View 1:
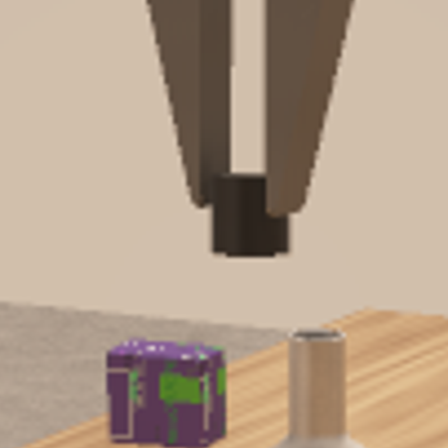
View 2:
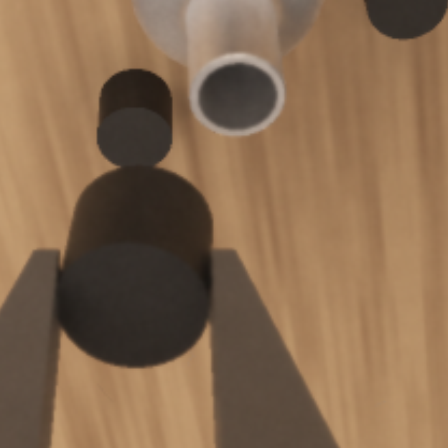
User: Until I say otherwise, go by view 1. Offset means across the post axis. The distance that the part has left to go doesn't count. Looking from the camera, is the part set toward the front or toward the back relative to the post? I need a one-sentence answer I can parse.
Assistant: It is set toward the back.

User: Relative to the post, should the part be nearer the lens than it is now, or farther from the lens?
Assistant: Nearer

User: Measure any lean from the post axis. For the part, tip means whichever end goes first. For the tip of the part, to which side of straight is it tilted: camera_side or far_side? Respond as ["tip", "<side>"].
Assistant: ["tip", "camera_side"]

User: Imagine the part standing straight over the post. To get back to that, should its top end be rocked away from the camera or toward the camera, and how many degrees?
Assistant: Toward the camera, 6 degrees.

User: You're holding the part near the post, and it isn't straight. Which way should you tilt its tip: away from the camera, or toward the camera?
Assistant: away

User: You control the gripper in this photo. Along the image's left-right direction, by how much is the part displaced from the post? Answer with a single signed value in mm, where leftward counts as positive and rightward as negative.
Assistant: +13.2 mm

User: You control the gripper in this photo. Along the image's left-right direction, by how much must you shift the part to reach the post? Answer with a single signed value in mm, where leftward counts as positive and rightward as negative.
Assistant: -13.2 mm
